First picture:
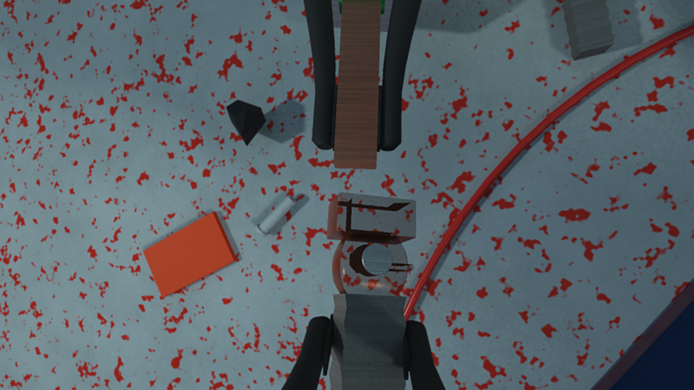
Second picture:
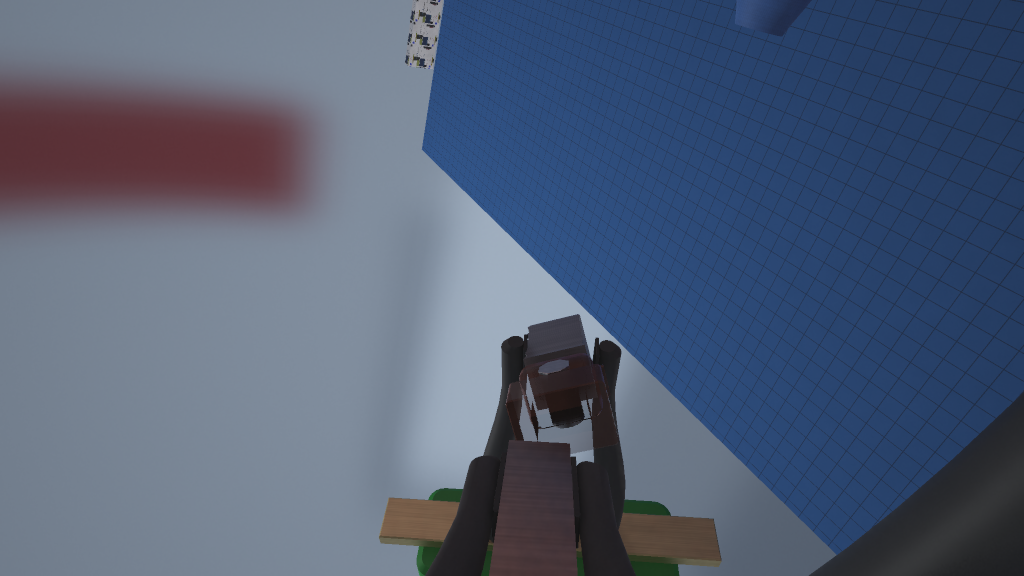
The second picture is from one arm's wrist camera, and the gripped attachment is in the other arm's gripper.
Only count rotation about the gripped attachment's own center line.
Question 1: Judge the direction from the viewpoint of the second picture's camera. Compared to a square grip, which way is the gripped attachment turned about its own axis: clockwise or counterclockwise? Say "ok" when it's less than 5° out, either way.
Counterclockwise
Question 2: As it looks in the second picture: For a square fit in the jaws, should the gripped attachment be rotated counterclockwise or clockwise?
Clockwise
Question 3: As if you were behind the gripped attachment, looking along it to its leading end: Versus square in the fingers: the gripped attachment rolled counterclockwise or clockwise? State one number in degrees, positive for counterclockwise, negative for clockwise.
-17
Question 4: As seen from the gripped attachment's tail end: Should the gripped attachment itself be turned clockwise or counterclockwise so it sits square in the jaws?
Counterclockwise
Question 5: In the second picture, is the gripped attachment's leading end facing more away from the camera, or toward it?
Toward
